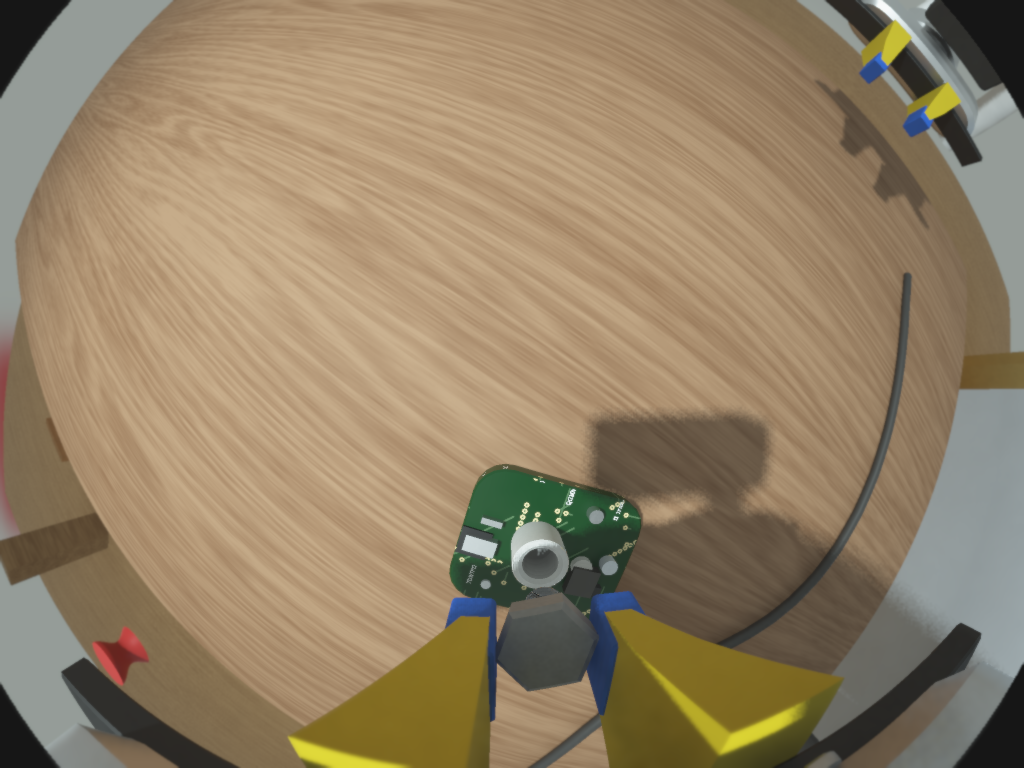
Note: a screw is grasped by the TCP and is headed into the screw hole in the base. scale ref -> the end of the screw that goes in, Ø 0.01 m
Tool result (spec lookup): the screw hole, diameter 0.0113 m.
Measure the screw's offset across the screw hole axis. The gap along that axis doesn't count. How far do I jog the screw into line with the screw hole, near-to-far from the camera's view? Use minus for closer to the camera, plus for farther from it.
+2.9 mm

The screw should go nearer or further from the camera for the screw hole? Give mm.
Further, 2.9 mm.

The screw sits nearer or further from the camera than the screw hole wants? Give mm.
Nearer, 2.9 mm.

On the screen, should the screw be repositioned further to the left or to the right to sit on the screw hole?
It should be repositioned further to the right.

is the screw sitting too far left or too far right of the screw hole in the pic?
too far left

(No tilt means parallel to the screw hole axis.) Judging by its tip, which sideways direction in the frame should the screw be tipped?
Left

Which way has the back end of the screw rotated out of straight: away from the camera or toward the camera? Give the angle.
Toward the camera, 19°

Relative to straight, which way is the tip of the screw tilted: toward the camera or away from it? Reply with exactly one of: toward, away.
away
